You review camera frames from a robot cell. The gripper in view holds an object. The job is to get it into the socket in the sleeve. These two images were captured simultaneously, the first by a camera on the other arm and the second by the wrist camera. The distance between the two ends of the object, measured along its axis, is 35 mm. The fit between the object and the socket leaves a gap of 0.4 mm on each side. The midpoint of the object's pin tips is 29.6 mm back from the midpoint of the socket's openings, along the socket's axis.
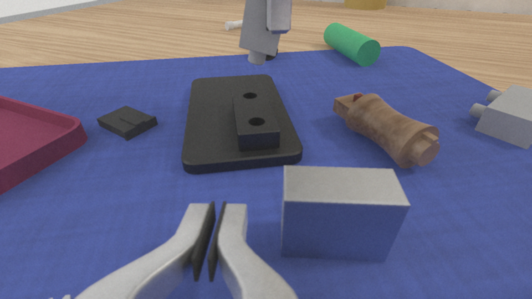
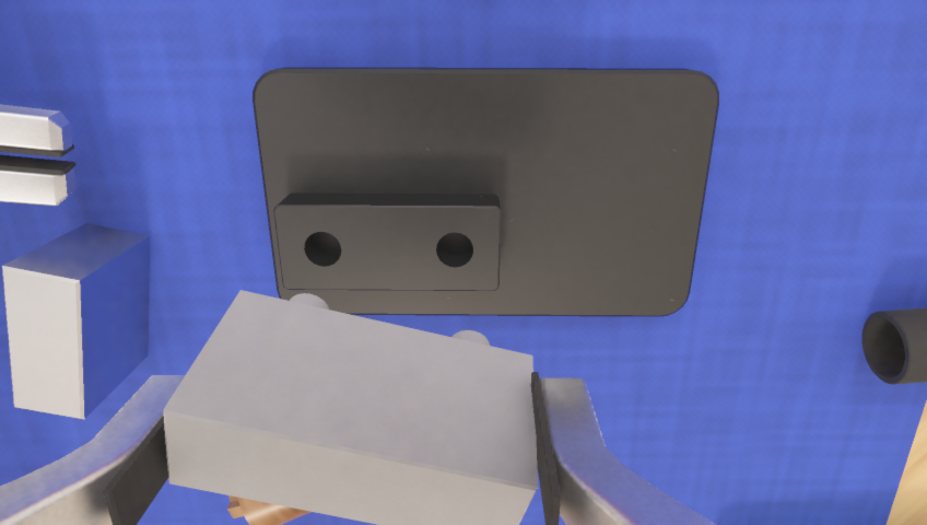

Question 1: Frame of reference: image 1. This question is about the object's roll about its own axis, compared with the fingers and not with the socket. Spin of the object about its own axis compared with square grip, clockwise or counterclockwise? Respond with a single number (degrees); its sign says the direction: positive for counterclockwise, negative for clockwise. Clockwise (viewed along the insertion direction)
-14
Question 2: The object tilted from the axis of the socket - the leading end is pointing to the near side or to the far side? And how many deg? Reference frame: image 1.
Far side, 2°
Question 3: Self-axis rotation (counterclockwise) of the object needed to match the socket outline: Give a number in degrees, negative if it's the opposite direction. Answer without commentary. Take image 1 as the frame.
14
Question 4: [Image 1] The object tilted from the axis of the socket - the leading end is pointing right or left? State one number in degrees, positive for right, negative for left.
-12
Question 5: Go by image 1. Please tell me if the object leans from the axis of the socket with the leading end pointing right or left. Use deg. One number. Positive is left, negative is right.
12
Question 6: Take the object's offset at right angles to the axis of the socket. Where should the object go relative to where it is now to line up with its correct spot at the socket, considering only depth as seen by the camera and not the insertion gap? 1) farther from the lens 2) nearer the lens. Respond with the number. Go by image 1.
2
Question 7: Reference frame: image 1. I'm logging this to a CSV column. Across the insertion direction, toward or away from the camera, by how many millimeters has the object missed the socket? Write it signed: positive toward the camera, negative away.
-4.6
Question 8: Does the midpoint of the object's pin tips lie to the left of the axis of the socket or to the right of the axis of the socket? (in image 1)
Right
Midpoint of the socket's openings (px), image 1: (253, 107)
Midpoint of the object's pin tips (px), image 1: (259, 52)
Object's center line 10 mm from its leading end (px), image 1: (263, 32)
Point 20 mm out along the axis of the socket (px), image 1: (252, 73)
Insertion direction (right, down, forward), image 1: [0.00, 0.80, 0.60]
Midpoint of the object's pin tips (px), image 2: (390, 326)
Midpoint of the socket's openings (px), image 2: (388, 249)
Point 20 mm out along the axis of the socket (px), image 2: (375, 284)
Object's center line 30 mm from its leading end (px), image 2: (355, 456)
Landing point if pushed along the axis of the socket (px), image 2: (406, 267)
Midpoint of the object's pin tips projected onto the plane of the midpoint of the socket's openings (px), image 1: (260, 103)
